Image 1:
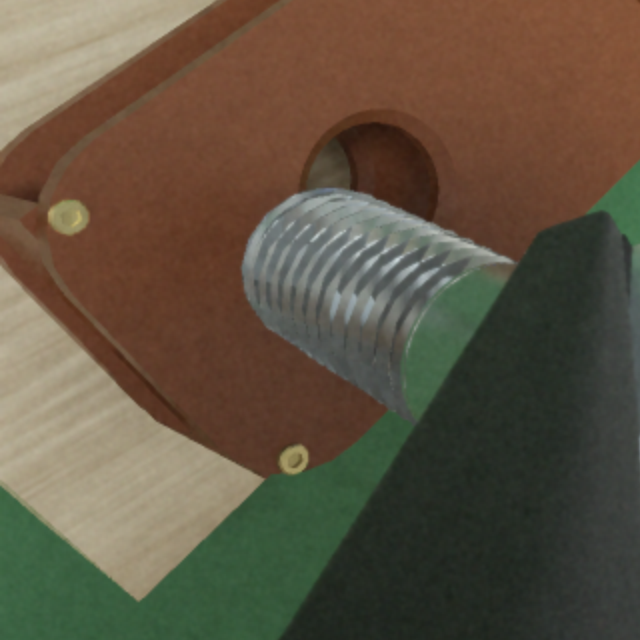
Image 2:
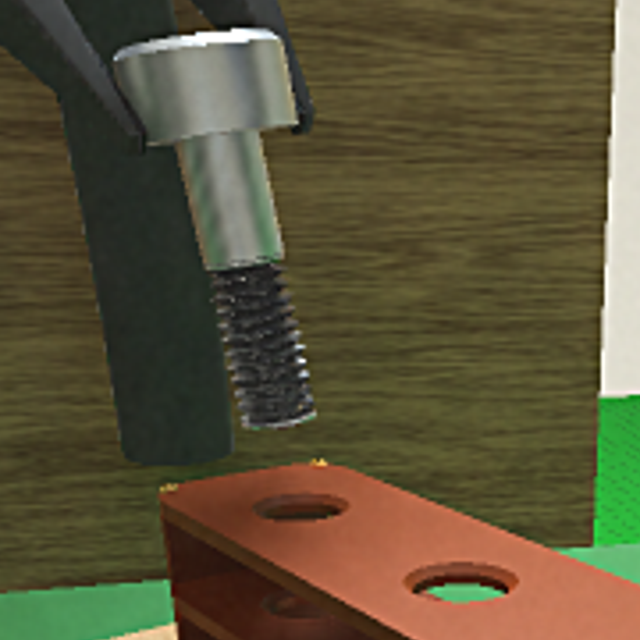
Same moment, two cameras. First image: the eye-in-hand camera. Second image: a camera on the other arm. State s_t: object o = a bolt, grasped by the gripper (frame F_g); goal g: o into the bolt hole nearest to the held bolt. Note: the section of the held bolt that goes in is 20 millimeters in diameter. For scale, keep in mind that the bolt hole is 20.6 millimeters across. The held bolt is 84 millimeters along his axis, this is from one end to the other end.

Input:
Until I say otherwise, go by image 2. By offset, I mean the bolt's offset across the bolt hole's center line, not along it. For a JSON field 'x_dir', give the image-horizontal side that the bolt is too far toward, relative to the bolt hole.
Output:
left

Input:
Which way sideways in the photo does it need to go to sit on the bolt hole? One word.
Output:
right

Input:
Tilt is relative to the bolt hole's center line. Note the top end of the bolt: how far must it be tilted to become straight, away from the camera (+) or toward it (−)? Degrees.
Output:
-2°

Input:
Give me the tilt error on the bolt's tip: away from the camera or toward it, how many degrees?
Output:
Toward the camera, 2°

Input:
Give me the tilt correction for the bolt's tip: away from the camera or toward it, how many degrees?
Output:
Away from the camera, 2°

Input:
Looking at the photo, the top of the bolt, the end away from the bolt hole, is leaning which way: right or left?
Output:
left

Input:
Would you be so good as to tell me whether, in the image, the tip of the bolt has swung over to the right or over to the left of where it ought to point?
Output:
It has swung 8° over to the right.

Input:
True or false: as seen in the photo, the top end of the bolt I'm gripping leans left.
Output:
True

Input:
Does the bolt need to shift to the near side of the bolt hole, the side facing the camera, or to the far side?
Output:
near
